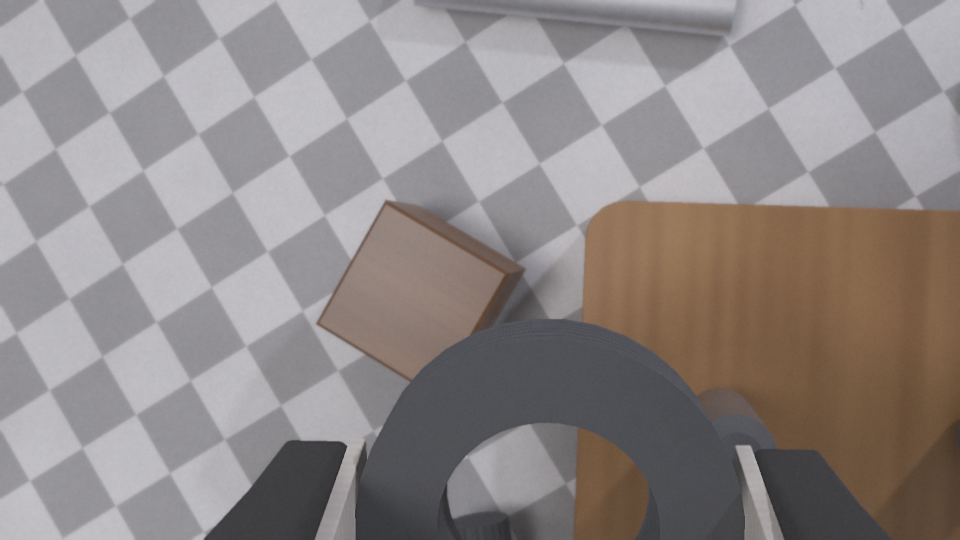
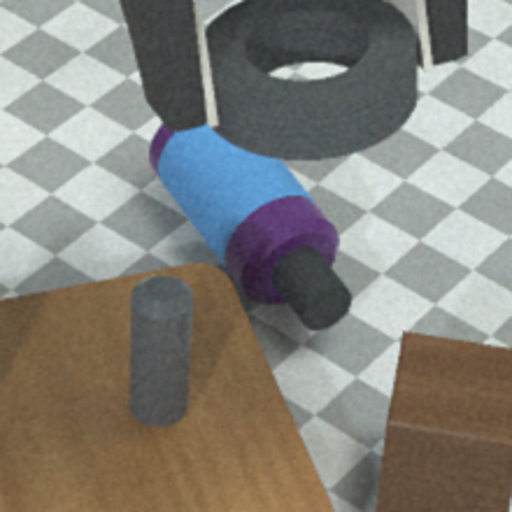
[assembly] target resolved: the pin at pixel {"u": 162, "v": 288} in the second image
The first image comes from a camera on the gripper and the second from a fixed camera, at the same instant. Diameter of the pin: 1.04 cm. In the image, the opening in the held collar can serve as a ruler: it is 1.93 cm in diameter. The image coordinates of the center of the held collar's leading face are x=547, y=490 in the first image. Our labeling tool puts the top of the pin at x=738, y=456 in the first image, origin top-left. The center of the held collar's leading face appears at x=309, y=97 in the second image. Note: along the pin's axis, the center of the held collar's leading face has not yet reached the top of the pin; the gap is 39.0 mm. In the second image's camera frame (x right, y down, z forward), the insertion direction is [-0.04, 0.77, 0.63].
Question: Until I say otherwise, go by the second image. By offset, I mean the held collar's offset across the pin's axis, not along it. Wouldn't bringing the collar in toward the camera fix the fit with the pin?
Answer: Yes

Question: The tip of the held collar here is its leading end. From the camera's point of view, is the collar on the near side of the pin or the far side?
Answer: The far side.

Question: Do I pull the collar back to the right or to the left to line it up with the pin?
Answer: left

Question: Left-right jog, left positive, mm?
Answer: 22 mm

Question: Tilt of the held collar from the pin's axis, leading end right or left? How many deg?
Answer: right, 7 degrees

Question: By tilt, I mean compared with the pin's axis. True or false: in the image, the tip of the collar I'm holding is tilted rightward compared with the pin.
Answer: True

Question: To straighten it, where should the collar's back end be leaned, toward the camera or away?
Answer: It should be leaned toward the camera.
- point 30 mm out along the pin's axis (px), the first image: x=768, y=517
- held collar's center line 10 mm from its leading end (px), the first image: x=547, y=530
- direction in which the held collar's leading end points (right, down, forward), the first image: [0.06, -0.15, 0.99]
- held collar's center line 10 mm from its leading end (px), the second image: x=306, y=44
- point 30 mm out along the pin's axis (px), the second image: x=167, y=151
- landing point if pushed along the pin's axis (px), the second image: x=295, y=278
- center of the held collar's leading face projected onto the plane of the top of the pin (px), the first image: x=570, y=420

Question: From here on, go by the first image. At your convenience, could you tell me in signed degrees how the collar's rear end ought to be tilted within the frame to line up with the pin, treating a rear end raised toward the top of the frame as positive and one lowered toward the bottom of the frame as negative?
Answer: +7°

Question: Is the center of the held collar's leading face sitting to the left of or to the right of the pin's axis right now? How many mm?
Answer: left, 22 mm

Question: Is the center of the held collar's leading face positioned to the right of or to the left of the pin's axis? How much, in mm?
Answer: left, 22 mm
